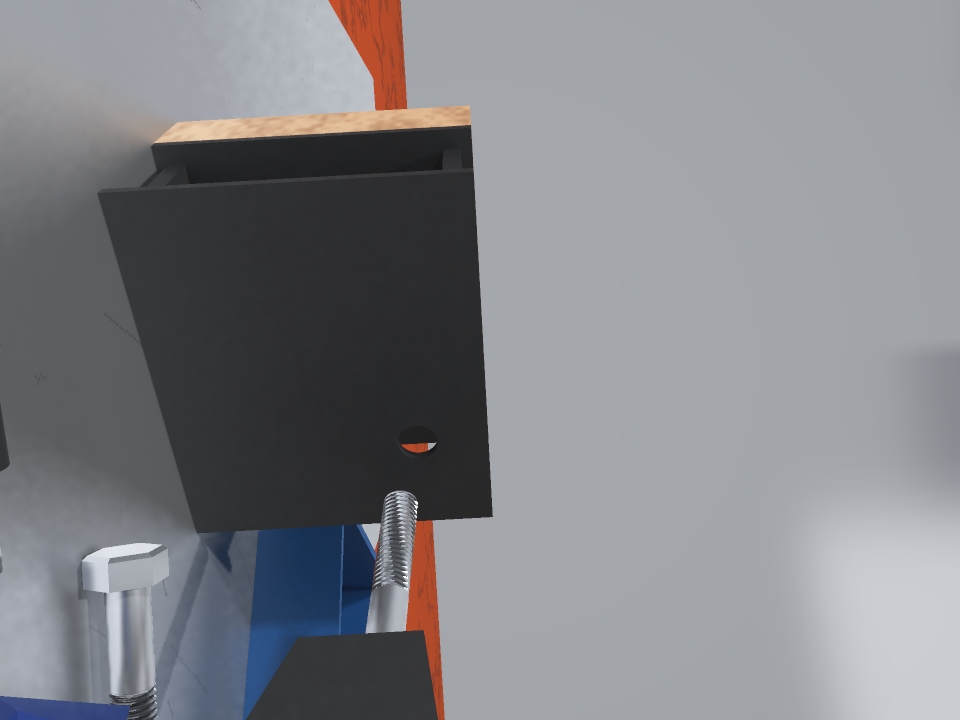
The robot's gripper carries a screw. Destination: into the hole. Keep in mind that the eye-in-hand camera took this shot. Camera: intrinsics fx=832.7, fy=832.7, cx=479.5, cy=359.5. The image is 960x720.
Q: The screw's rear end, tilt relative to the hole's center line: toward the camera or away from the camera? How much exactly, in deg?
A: Away, 5 degrees

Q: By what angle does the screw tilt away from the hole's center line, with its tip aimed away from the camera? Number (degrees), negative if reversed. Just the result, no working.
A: -5

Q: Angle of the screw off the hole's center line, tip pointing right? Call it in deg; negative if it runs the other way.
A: 1

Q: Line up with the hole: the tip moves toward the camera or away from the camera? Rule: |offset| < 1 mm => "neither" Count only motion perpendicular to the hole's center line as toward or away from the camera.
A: Toward

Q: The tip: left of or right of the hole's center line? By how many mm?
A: Left, 2.1 mm

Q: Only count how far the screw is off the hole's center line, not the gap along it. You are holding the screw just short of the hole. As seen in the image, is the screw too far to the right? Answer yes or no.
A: No
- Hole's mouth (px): (417, 442)
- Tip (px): (400, 501)
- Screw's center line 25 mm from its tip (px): (386, 620)
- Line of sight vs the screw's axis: 45 degrees
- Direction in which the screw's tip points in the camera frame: [0.01, -0.57, 0.82]
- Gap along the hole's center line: 4.7 mm
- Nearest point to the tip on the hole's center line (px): (416, 458)
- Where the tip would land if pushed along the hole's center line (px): (402, 484)
